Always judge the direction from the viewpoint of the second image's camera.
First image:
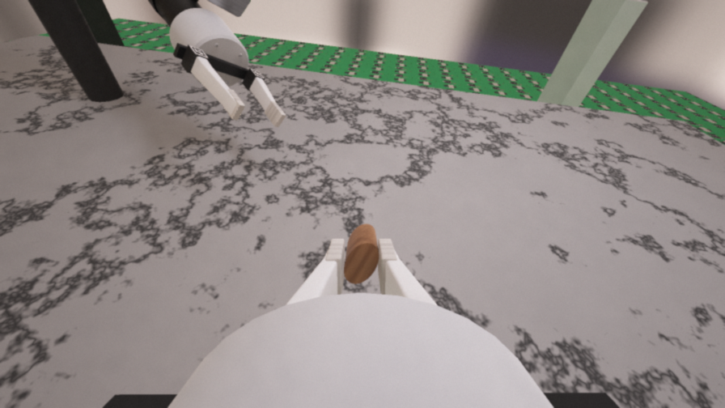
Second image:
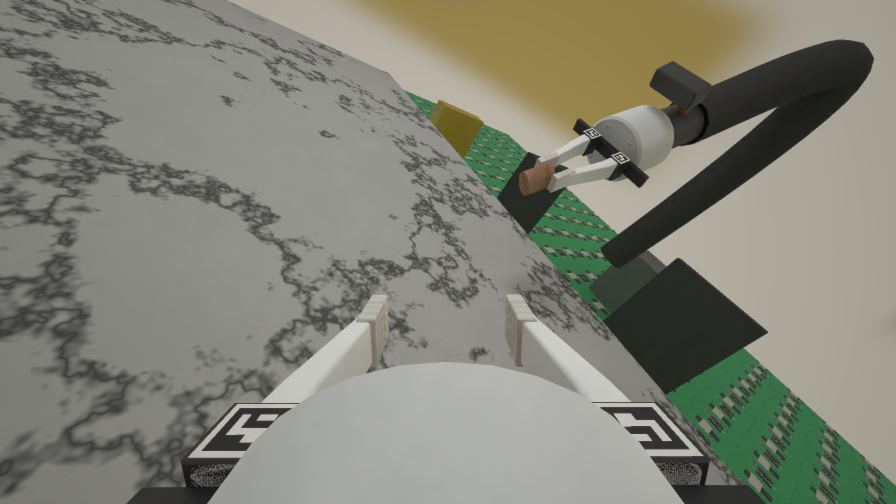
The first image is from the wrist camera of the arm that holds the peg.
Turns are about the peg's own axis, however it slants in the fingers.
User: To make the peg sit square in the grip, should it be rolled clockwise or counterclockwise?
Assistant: clockwise
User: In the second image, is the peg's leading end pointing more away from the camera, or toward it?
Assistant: toward
